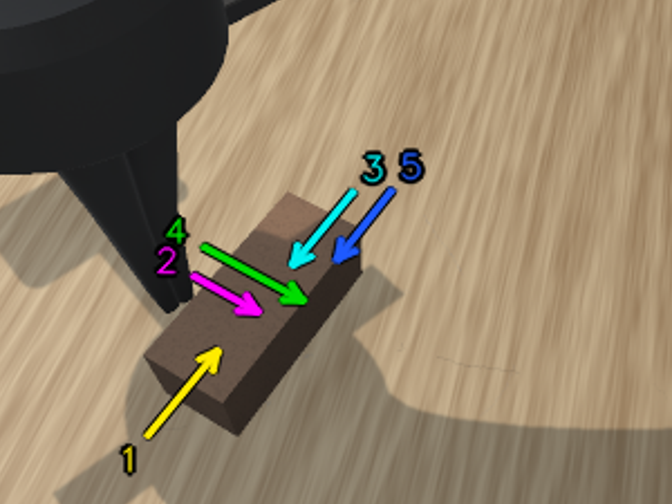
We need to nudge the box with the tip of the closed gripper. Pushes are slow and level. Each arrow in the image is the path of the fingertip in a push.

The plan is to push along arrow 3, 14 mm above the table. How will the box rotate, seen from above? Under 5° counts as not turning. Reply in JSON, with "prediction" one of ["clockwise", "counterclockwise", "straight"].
{"prediction": "straight"}
